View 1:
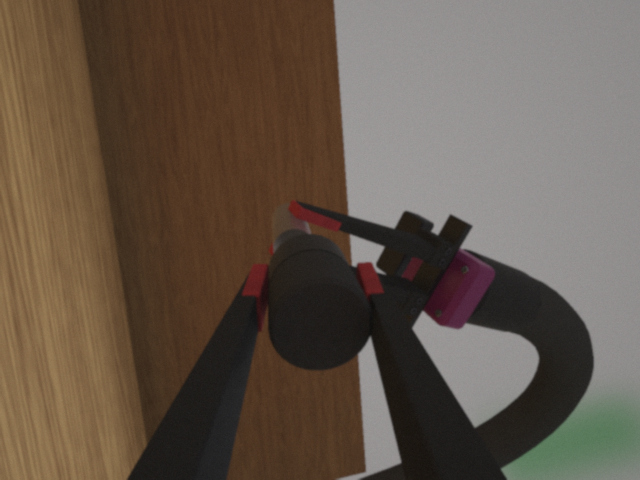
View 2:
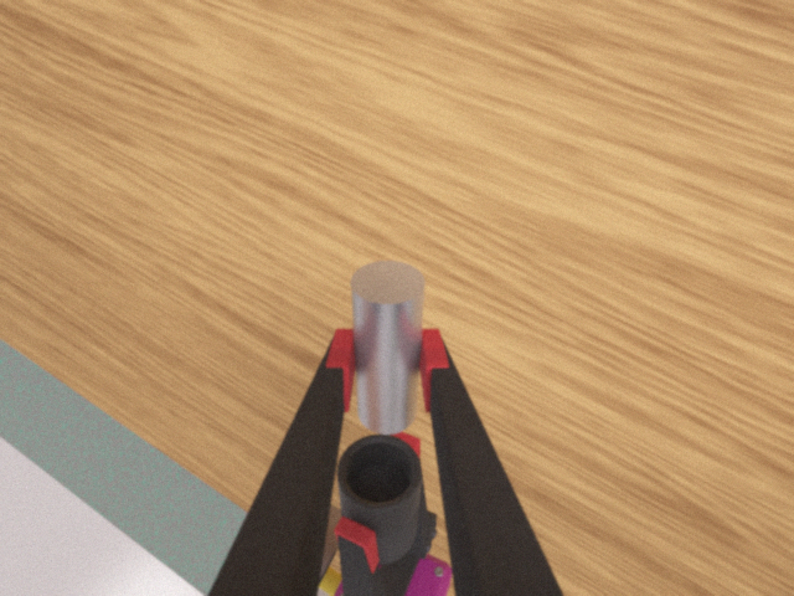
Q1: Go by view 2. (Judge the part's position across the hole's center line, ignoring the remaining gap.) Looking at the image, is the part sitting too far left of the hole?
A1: No
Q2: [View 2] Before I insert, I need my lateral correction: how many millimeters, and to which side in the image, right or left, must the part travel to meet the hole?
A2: 3 mm, left
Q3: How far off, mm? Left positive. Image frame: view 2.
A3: -3 mm
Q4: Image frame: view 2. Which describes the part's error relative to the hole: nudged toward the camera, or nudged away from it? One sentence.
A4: It's nudged away from the camera.
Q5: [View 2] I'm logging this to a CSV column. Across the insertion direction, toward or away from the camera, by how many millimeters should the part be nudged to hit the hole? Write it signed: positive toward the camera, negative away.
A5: 2
